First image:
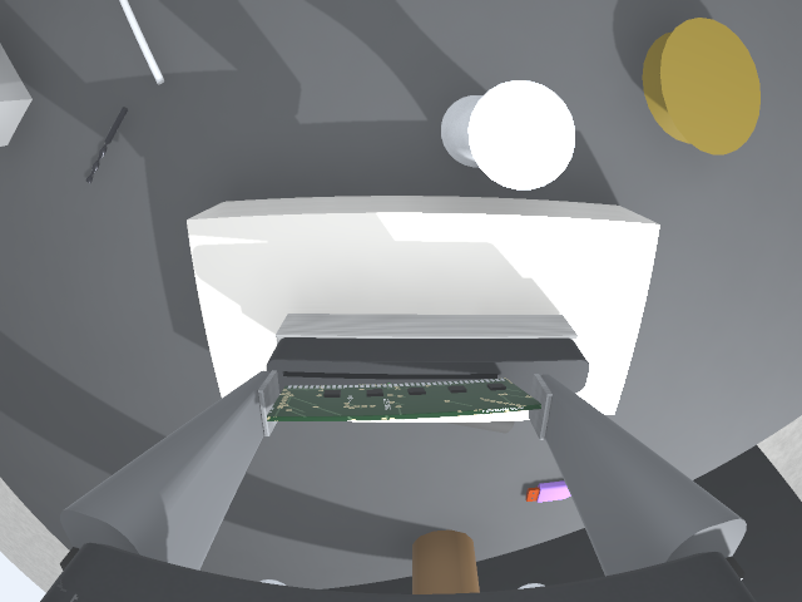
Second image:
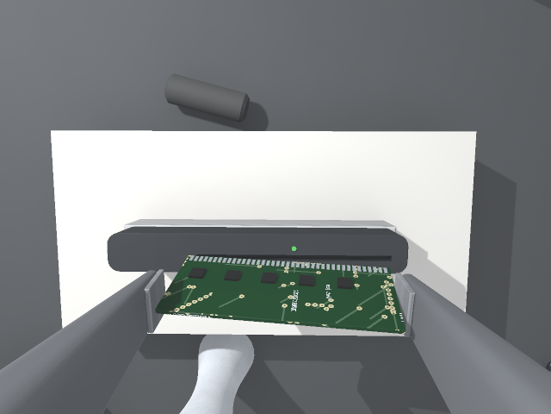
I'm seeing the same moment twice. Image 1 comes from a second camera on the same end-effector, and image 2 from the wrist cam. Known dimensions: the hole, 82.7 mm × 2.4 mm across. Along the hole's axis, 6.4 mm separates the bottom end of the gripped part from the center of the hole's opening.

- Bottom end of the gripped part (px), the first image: (398,385)
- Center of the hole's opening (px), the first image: (389,376)
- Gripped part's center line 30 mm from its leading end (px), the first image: (407,412)
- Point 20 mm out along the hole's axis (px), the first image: (386,409)
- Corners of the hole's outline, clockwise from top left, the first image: (285,371), (494,373), (494,378), (286,376)
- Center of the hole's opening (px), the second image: (293,257)
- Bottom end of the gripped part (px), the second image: (285,262)
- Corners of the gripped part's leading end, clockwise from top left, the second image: (193,255), (384,267), (384,270), (193,258)
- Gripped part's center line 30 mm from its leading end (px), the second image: (276,313)
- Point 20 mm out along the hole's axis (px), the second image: (295,270)
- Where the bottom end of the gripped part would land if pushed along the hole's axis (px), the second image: (285,258)
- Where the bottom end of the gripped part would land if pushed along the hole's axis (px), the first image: (398,375)
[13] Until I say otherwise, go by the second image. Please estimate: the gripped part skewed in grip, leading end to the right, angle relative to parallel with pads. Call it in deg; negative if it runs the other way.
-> 7
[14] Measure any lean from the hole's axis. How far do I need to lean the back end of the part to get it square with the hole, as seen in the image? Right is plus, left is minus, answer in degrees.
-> 7°
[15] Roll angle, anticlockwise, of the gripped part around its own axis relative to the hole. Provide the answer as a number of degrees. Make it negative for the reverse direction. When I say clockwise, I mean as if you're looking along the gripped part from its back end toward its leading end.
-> 0
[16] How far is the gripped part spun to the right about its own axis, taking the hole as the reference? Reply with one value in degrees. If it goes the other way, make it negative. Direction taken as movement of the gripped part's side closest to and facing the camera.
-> 0
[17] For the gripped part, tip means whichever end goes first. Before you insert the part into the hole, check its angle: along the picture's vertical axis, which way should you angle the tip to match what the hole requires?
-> Down
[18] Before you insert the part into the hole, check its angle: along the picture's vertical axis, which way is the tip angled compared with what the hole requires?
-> Up
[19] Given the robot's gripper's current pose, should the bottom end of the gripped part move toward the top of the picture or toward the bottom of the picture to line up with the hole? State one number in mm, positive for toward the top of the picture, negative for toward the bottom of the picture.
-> 0
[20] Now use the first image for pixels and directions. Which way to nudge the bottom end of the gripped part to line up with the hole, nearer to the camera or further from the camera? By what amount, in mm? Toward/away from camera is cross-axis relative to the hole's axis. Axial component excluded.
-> Further, 1 mm
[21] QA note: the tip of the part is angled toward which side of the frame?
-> Left
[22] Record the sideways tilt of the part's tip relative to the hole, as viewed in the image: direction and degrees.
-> Left, 6°
